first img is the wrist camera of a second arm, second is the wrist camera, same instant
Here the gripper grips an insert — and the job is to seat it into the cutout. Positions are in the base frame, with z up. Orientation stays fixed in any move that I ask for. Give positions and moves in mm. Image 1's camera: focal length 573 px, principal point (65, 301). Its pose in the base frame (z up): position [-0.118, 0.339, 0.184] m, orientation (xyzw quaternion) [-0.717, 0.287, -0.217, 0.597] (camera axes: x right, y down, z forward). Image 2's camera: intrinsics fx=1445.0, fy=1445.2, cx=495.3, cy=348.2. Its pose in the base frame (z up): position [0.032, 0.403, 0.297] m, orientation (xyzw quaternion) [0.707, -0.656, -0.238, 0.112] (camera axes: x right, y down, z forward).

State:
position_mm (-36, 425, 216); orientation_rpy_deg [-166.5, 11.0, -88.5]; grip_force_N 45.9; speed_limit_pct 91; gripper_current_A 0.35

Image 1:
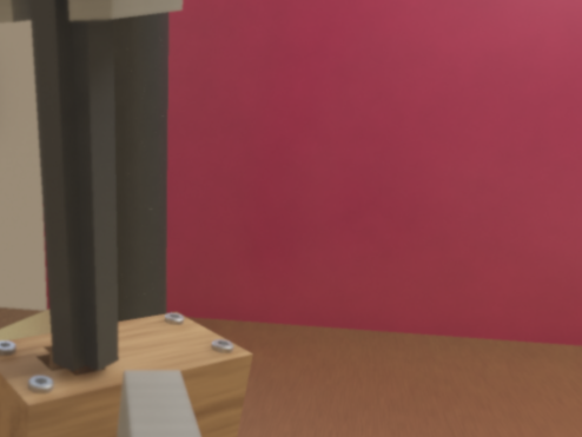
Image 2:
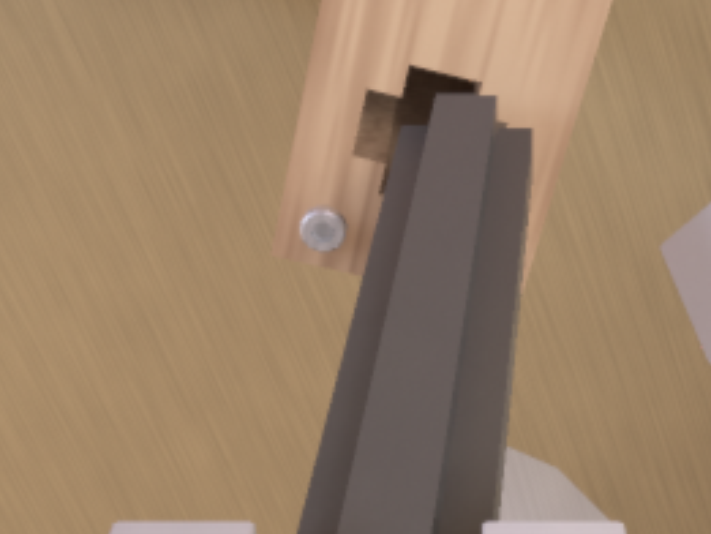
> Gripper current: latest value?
0.35 A
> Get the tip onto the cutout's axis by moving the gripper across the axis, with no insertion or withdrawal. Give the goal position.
(-36, 429, 217)
